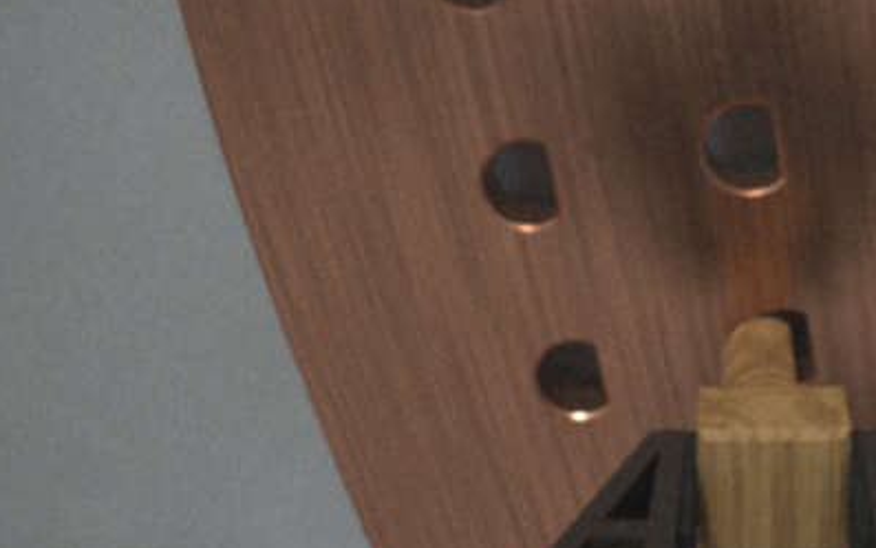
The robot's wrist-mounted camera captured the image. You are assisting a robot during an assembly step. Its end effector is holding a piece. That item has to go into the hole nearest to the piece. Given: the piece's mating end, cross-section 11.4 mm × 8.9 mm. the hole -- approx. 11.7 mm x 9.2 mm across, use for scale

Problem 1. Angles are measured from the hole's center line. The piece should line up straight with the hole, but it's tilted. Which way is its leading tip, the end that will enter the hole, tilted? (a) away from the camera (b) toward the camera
a
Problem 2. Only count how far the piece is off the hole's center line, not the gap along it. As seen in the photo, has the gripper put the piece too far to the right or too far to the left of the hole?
It has put it too far to the left.
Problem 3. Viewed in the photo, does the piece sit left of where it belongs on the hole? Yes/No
Yes
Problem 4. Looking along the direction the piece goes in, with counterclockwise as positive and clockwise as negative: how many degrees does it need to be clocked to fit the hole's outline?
9°
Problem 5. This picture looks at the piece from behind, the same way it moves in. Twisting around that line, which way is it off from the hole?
Clockwise.
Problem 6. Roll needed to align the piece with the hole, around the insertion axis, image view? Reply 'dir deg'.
ccw 9
